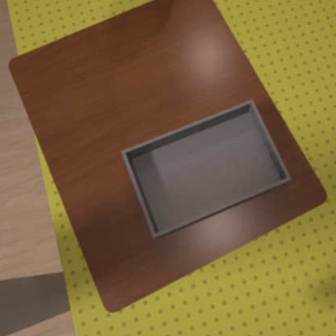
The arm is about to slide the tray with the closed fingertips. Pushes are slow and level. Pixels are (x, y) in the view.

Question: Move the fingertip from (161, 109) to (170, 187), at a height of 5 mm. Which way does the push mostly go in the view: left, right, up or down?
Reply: down

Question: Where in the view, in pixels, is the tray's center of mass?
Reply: (206, 169)

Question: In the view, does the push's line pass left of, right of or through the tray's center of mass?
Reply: Left of it

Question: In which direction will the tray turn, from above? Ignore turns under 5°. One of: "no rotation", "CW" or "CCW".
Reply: CCW
